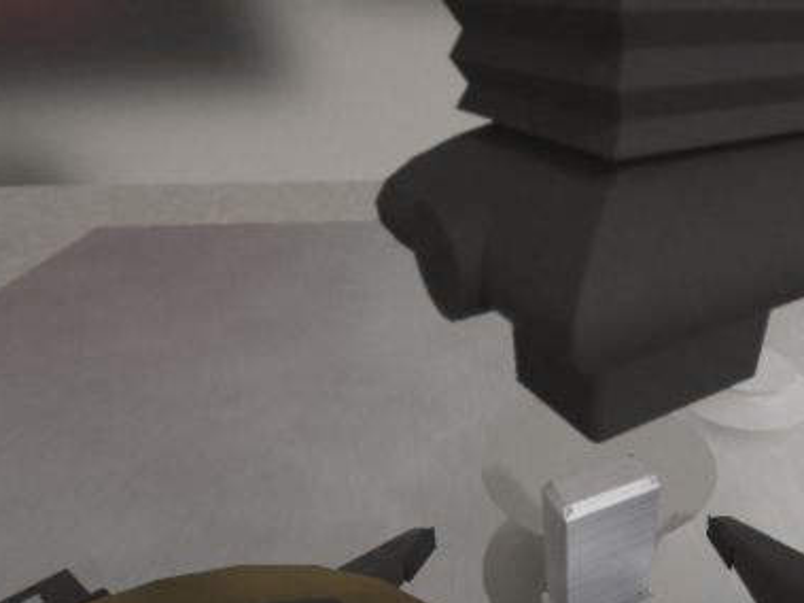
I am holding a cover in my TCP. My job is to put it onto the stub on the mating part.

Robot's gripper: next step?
Turn the cover 7° clockwise, as seen from its top. Shift the cover 5.3 mm to the left and 7.1 mm away from the viewer. Then guide it straight on.

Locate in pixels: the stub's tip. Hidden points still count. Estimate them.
(601, 480)

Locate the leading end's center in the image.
(637, 377)

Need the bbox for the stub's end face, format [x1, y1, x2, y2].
[542, 451, 659, 513]

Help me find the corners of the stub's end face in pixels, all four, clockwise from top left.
(542, 481), (632, 451), (659, 478), (566, 513)

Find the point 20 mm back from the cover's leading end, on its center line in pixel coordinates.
(647, 246)

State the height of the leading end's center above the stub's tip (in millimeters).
28.1 mm

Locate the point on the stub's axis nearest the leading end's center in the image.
(606, 354)

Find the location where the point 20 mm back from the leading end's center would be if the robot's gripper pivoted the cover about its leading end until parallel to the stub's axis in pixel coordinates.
(648, 246)

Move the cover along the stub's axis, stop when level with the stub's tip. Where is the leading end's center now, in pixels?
(626, 505)
